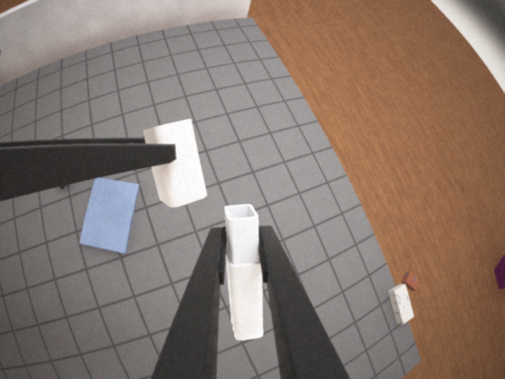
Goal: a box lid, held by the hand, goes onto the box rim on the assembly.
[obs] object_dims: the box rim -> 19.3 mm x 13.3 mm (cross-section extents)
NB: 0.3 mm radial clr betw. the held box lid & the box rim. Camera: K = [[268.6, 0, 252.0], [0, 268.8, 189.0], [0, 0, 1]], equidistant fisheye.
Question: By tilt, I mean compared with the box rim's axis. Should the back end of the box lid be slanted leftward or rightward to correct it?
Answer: It should be slanted rightward.
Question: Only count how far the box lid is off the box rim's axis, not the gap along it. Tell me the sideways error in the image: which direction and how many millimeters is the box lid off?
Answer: Left, 26 mm
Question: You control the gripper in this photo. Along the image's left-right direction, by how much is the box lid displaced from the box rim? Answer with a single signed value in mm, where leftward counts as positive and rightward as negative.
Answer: +26 mm
